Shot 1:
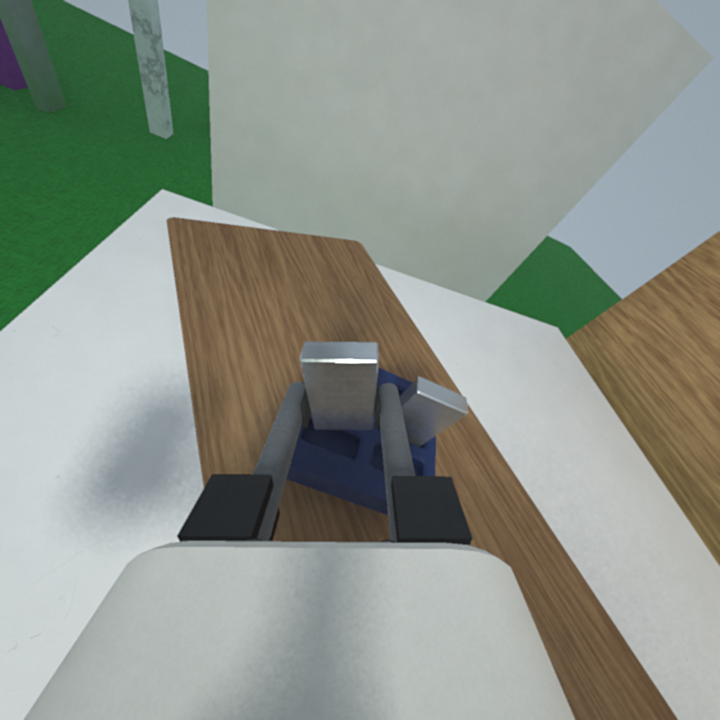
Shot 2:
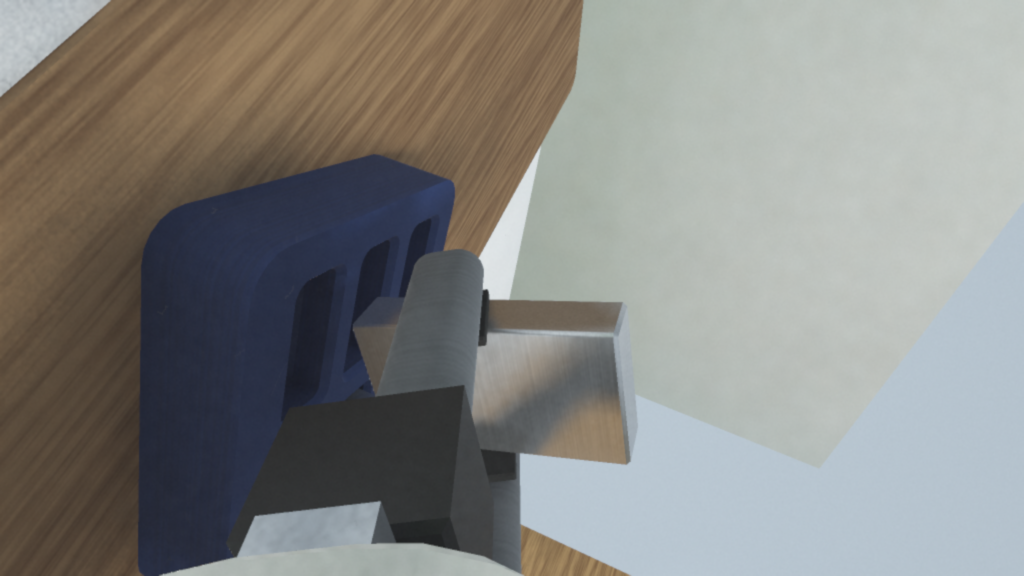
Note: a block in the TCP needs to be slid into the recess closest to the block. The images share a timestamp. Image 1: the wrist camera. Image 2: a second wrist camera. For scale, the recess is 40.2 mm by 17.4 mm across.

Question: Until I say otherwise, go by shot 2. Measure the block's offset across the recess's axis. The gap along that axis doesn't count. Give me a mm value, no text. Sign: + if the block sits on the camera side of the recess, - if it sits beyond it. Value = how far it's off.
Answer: -5

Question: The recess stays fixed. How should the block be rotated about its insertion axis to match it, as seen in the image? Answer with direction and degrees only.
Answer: clockwise 12 degrees

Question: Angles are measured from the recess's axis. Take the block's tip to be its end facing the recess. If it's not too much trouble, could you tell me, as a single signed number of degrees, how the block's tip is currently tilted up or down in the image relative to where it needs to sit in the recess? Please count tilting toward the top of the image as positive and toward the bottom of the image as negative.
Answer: -17°

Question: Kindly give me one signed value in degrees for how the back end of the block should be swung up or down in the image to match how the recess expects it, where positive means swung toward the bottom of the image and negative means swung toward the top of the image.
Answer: +17°

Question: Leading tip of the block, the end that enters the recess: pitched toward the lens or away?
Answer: Away

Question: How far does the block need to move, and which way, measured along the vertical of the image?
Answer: 2 mm toward the bottom

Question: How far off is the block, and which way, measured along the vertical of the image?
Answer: 2 mm toward the top

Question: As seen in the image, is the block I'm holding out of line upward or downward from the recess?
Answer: upward
